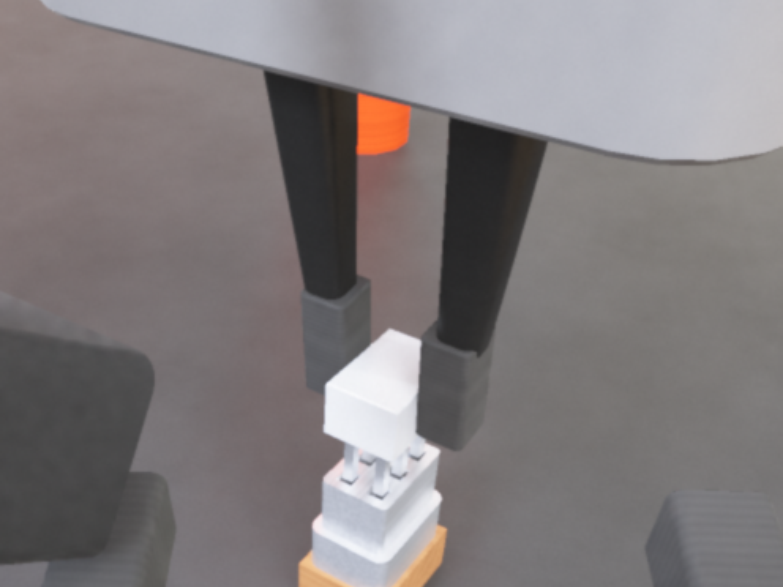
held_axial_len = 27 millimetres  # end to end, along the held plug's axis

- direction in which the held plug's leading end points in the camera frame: [0.01, 0.74, 0.67]
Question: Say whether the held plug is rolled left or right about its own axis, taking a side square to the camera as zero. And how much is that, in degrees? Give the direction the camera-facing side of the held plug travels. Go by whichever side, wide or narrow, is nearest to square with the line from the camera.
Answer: 28° left
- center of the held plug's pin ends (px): (383, 464)
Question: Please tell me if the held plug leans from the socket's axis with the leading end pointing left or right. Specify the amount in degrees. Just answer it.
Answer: 0°
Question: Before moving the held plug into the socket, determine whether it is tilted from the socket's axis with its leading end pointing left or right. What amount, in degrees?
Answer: 0°
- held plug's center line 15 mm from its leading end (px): (388, 413)
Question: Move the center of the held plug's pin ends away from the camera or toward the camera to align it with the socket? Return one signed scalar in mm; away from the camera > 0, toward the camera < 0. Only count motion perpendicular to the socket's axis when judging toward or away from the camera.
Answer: 0.0
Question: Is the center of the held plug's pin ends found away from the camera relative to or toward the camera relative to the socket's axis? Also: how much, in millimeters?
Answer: 0.0 mm
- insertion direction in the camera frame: [0.01, 0.74, 0.67]
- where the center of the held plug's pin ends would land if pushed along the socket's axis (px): (383, 465)
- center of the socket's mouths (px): (382, 465)
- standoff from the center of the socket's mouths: 0.2 mm
